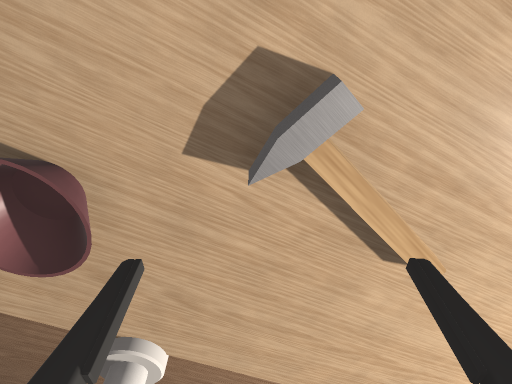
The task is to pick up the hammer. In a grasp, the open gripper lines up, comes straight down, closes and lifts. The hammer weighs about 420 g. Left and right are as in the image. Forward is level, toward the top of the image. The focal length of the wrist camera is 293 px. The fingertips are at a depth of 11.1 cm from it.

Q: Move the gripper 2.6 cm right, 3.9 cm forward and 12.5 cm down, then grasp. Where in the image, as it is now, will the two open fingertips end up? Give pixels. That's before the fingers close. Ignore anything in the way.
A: (231, 83) and (380, 82)

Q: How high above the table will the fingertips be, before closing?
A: 1.4 cm

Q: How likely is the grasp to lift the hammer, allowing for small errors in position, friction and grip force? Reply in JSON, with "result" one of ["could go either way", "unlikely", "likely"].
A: {"result": "unlikely"}

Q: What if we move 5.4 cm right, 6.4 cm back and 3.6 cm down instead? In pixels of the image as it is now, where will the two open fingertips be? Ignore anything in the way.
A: (275, 295) and (442, 295)

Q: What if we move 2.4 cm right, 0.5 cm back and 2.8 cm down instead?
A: (215, 226) and (428, 226)

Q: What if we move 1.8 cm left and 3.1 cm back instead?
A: (117, 313) and (346, 313)
